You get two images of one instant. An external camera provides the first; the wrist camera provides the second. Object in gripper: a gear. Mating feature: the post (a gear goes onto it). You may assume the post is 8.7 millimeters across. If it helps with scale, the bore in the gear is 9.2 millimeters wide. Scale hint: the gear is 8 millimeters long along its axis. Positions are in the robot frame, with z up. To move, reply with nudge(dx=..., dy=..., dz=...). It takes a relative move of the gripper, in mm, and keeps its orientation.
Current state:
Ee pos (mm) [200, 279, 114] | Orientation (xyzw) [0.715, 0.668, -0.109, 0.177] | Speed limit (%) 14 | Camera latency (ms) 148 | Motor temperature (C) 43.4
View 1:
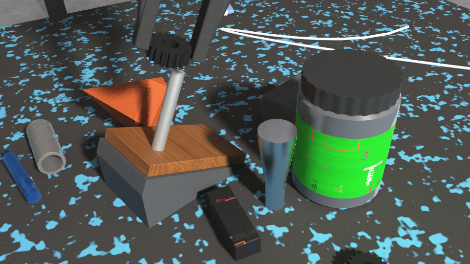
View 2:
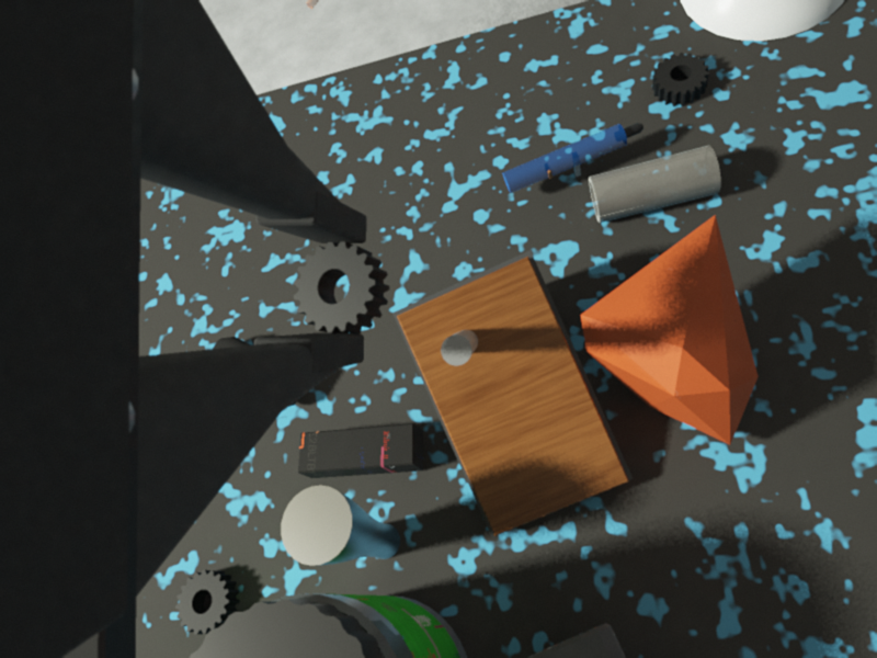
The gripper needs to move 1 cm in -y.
nudge(dx=0, dy=-10, dz=0)
